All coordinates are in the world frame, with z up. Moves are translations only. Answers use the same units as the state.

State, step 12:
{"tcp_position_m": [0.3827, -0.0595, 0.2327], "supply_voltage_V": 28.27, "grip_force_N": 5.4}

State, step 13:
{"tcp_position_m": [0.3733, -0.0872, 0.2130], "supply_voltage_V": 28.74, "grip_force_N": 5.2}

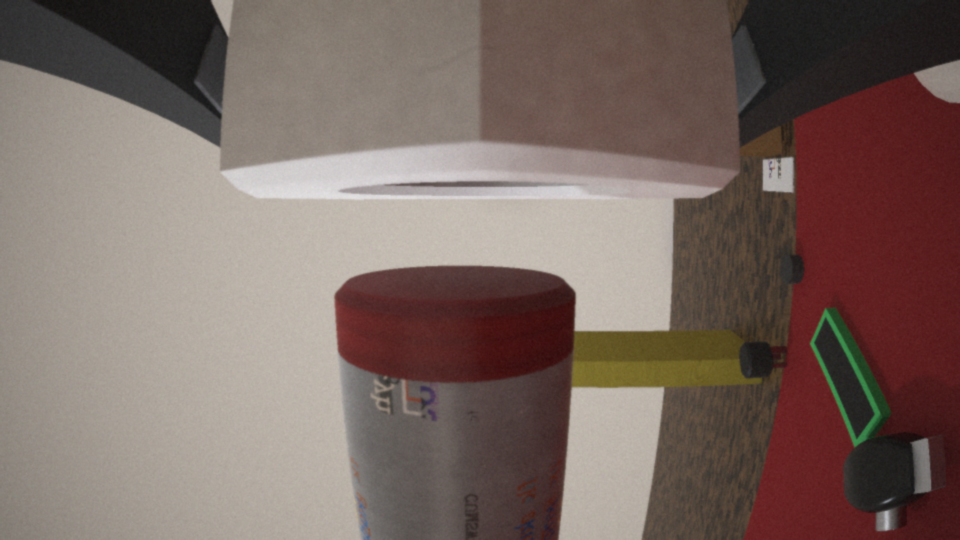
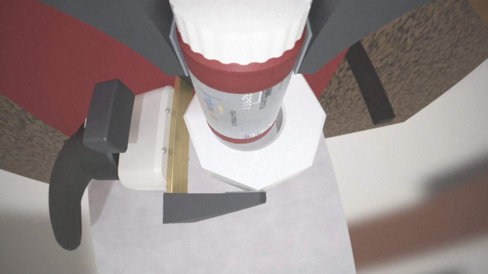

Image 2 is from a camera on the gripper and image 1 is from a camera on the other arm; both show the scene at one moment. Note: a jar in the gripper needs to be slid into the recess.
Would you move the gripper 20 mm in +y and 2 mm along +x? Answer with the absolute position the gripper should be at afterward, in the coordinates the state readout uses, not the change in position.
[0.3753, -0.0672, 0.2130]
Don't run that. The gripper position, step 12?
[0.3827, -0.0595, 0.2327]
